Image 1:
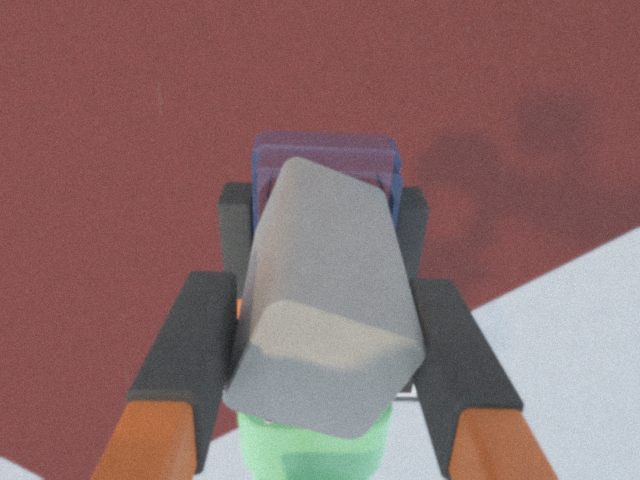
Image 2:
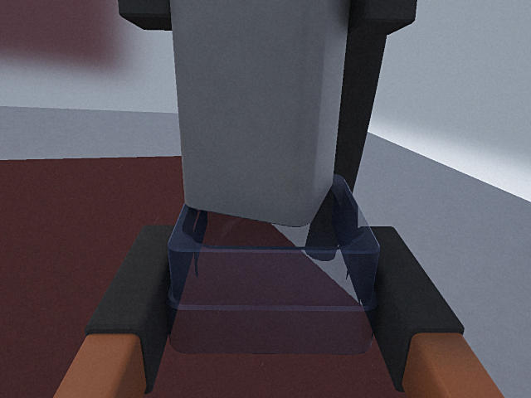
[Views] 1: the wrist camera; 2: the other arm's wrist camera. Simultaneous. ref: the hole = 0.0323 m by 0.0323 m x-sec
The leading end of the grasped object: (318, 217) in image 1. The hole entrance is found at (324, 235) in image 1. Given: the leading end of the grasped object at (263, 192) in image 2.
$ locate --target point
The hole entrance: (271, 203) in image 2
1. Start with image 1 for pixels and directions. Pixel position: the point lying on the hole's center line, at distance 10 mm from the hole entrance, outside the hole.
(325, 255)

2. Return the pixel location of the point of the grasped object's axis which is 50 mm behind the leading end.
(320, 355)

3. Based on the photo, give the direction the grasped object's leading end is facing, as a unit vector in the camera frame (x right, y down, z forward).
[-0.01, -0.55, 0.83]

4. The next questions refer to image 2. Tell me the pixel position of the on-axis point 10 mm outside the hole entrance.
(273, 161)

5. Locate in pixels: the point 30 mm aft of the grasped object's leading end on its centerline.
(265, 59)

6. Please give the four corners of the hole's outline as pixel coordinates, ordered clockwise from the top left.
(208, 176), (331, 178), (359, 241), (187, 239)

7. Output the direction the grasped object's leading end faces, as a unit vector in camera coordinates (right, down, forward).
[-0.02, 0.91, 0.42]

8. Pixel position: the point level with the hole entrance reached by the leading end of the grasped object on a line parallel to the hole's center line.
(263, 192)

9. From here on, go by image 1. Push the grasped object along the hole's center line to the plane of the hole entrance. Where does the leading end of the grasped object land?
(318, 216)

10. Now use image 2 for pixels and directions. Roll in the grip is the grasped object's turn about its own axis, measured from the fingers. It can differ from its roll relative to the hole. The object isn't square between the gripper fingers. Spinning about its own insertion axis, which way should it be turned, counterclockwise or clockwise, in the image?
counterclockwise

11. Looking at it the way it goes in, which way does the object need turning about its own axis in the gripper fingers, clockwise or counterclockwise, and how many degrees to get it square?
21° counterclockwise

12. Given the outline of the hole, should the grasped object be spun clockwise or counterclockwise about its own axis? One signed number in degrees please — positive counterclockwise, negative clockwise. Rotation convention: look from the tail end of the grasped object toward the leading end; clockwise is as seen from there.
+21

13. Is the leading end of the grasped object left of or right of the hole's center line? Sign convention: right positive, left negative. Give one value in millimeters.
-2.0

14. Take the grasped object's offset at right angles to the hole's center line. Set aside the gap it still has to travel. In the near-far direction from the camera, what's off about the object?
It's too far from the camera.

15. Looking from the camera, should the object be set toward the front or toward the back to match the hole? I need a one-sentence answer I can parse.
It should be set toward the front.

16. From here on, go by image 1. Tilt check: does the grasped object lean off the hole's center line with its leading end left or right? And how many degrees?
0 degrees
